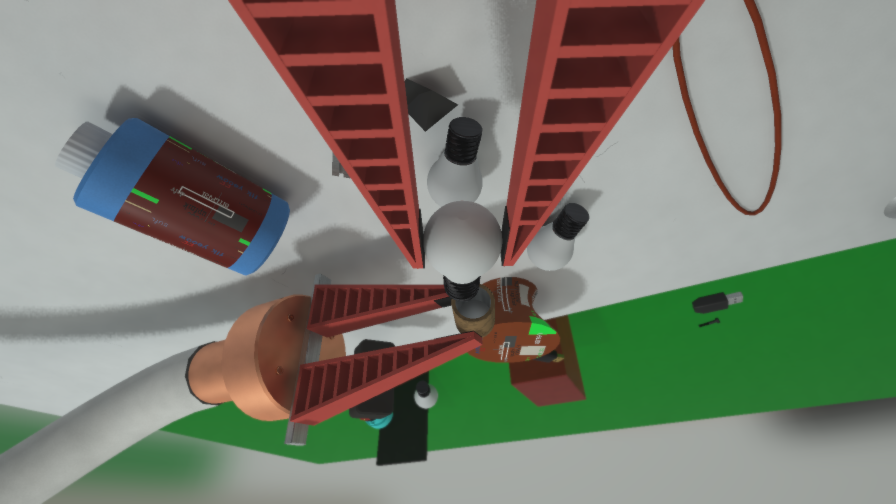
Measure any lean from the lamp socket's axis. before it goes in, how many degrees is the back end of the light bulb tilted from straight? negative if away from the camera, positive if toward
-2°
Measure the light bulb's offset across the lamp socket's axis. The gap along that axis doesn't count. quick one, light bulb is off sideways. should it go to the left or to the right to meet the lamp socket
to the right
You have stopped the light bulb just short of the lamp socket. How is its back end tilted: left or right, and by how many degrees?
Right, 5°
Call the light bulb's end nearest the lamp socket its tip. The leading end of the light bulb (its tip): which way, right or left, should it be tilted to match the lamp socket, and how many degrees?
Right, 5°
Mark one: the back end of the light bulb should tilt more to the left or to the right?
left
